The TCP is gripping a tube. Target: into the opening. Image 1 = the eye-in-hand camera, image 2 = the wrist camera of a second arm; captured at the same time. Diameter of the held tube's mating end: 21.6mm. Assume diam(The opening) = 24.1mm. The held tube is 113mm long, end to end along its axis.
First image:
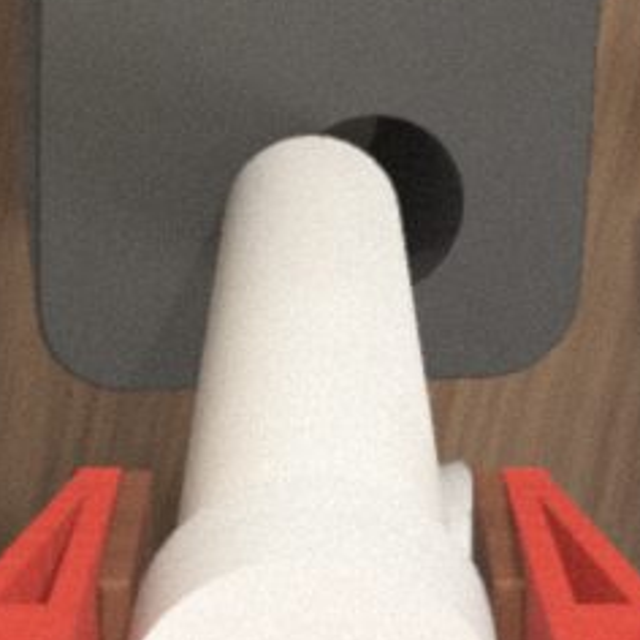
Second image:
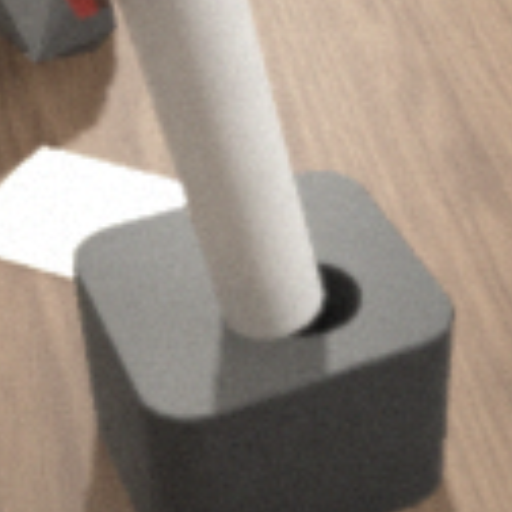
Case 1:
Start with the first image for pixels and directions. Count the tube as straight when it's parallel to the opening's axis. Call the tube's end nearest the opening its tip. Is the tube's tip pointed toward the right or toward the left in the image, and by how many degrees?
Toward the right, 10°

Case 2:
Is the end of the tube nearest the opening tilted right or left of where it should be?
right

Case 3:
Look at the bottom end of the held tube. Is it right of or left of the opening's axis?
Left

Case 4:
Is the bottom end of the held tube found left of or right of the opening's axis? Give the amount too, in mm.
8.1 mm left
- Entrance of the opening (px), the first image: (371, 207)
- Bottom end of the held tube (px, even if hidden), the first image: (311, 218)
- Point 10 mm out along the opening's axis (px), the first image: (389, 231)
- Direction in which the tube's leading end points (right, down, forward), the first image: [0.00, -0.21, 0.98]
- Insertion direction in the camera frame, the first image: [-0.18, -0.21, 0.96]
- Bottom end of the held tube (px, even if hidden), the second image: (273, 304)
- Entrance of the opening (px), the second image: (306, 297)
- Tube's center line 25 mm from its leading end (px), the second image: (248, 220)
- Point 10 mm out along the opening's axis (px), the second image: (306, 263)
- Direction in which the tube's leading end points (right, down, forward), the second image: [0.08, 0.72, 0.69]
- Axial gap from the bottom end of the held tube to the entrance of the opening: 1.9 mm
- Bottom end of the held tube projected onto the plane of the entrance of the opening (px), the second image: (273, 310)
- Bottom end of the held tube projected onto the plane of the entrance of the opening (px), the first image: (309, 213)

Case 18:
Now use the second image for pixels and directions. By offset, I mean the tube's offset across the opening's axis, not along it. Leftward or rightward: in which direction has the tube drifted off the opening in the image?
Leftward

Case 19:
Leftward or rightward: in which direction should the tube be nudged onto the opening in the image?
Rightward
